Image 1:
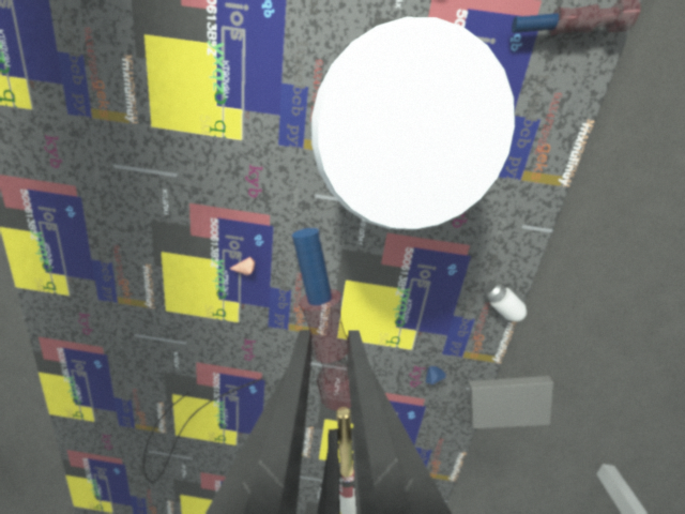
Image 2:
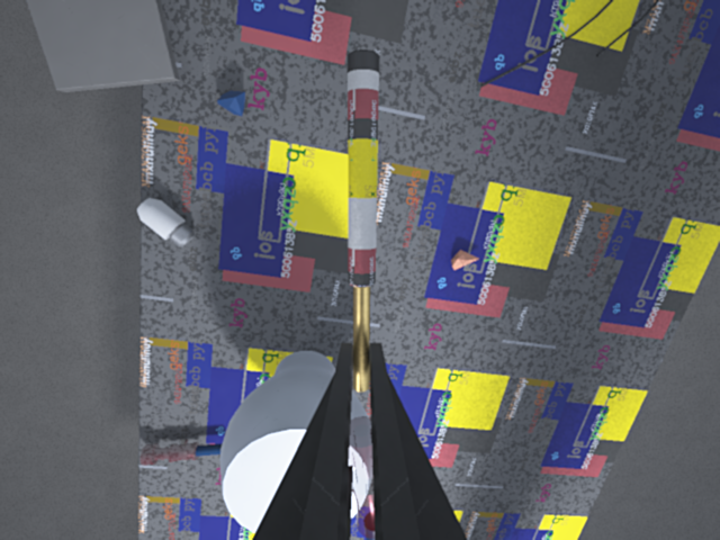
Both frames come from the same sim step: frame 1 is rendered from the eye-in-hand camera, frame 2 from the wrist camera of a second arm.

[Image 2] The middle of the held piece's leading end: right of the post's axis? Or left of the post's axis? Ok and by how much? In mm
Right, 1 mm

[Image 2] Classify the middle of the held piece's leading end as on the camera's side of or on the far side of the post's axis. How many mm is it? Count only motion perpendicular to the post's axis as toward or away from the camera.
Camera's side, 5 mm

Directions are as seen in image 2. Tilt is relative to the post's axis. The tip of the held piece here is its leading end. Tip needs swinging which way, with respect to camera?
Away from the camera.

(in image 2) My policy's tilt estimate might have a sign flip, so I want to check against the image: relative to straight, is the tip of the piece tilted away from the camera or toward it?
The tip is tilted toward the camera.

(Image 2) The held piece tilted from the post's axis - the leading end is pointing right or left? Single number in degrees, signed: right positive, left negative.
-7

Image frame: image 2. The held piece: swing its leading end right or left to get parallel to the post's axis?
Right

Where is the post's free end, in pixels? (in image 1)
(343, 411)

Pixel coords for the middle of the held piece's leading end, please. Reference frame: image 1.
(341, 394)

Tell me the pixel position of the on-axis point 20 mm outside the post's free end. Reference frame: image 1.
(341, 381)

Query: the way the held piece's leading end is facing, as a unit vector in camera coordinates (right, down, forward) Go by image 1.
[0.16, 0.91, 0.39]

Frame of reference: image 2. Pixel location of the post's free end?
(361, 388)

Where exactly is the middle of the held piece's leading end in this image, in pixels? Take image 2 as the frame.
(361, 430)

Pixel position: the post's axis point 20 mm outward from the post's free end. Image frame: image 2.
(360, 428)

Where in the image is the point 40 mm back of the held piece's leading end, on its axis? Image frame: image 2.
(371, 502)

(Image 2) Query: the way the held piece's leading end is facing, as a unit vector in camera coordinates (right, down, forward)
[-0.11, -0.95, -0.28]

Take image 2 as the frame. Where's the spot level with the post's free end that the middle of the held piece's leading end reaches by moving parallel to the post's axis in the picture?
(362, 395)

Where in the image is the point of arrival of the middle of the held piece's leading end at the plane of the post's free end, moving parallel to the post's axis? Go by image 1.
(342, 420)

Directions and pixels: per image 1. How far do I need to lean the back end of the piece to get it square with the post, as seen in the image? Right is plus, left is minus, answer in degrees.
7°

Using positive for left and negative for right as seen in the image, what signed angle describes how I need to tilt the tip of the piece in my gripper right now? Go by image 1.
7°
